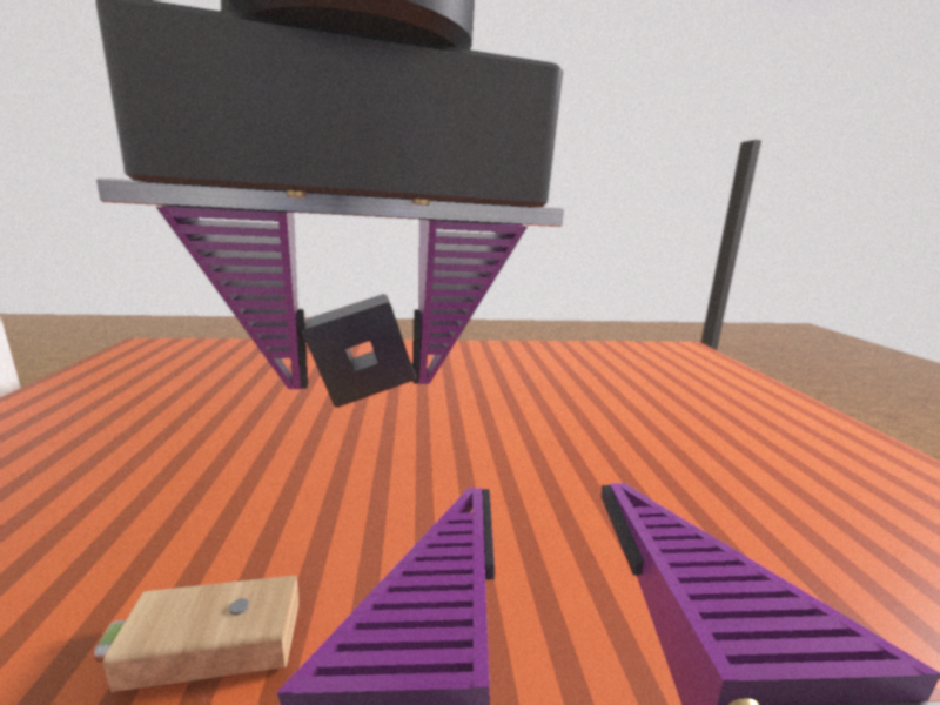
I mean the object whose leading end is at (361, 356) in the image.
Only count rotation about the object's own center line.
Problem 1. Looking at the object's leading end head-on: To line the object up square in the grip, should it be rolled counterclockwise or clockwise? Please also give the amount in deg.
clockwise, 19°

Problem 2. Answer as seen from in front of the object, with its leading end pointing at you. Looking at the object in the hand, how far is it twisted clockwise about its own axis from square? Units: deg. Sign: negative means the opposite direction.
-19
